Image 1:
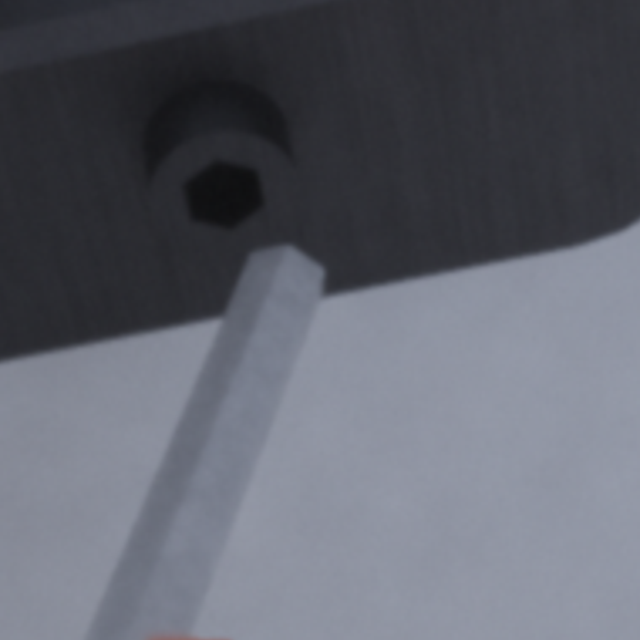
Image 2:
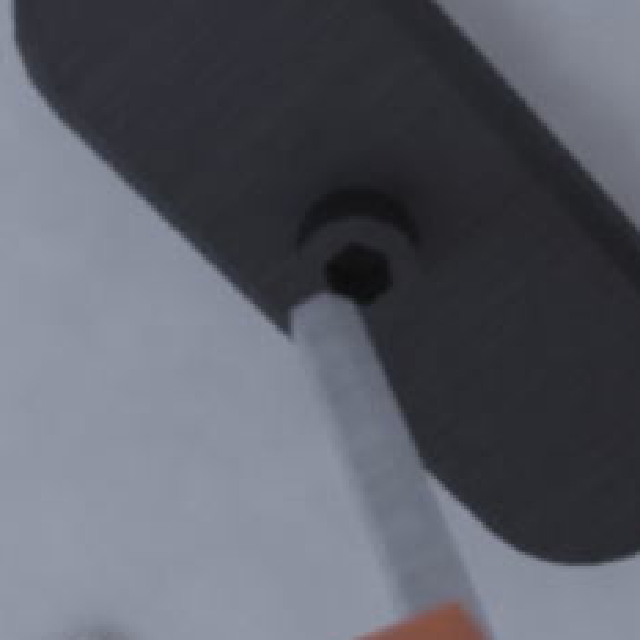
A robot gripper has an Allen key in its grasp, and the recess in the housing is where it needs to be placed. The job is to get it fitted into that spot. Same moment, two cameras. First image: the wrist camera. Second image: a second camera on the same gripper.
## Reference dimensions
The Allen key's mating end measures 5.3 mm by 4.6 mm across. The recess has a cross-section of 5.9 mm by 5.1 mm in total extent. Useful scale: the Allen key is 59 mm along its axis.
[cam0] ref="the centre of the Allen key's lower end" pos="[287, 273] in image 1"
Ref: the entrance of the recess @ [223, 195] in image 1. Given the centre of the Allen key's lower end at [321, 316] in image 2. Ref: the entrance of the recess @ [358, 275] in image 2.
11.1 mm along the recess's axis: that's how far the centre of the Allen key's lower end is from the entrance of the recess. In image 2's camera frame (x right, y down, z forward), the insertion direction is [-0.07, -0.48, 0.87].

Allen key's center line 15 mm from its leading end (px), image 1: [218, 440]
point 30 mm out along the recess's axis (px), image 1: [272, 501]
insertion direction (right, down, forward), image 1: [-0.02, -0.61, 0.79]
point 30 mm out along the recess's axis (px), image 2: [362, 465]
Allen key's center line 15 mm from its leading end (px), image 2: [377, 457]
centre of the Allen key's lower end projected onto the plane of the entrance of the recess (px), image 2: [322, 255]
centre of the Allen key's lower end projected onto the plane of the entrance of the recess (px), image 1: [268, 173]

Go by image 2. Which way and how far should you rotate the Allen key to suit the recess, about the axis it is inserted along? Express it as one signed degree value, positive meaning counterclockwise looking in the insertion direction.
+14°

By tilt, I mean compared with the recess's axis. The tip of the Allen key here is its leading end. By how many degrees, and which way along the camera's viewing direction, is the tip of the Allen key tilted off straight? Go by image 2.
16° toward the camera

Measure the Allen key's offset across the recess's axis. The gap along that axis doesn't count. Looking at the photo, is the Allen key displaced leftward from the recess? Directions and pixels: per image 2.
Yes

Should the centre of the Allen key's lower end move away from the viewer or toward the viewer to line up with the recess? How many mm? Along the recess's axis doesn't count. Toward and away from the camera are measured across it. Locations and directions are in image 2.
1.7 mm away

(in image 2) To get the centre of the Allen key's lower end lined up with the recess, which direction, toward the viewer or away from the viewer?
away

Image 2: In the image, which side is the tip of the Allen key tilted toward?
Left

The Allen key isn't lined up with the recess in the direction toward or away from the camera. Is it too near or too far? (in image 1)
Too near

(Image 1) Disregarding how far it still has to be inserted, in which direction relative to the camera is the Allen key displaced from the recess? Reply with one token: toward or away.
toward
